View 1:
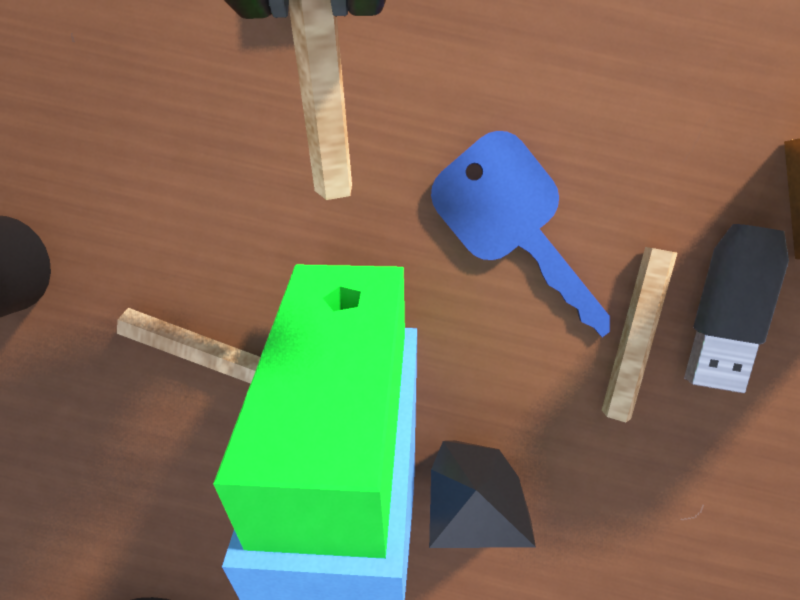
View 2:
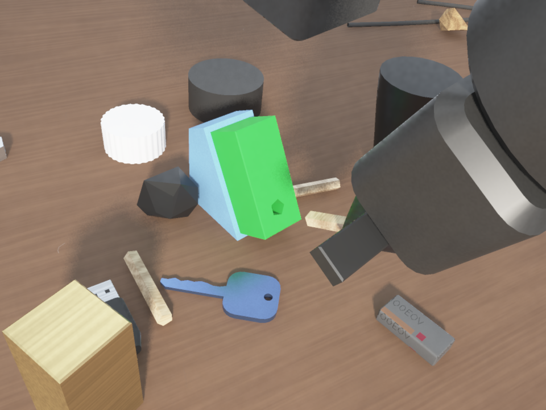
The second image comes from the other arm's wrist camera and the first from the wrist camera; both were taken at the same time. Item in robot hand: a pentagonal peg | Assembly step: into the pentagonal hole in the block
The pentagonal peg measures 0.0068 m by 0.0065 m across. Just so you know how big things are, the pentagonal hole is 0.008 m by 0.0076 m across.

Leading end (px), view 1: (334, 190)
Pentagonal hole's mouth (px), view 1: (342, 298)
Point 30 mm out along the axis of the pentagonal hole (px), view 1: (326, 158)
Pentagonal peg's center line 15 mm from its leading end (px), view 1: (325, 105)
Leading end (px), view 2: (310, 218)
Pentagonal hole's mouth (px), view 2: (277, 207)
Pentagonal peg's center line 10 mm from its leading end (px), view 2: (326, 221)
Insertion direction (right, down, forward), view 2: [-0.62, -0.10, 0.78]
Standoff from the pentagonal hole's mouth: 23 mm
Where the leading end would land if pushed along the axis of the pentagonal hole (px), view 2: (278, 212)
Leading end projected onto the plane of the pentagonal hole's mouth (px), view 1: (346, 290)
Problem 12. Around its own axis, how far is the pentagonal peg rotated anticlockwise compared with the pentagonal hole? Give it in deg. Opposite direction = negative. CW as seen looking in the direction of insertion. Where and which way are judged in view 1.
4
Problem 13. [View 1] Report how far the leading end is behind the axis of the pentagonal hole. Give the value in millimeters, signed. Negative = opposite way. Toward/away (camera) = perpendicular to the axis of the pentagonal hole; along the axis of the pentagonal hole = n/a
3
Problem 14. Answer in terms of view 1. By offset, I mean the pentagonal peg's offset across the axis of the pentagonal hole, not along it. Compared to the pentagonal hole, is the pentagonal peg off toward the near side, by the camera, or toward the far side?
Toward the far side, 3 mm.
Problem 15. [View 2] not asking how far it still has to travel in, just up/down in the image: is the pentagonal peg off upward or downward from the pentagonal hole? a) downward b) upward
a
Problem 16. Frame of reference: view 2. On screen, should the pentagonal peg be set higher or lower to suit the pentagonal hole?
higher
